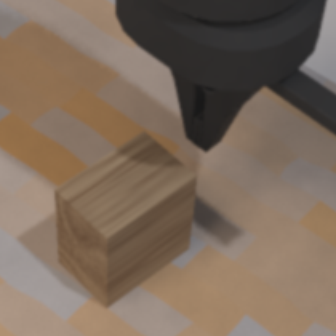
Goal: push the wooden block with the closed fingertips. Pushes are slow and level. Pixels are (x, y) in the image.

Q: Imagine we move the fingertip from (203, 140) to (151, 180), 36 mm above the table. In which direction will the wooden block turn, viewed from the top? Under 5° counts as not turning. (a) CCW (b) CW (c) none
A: c
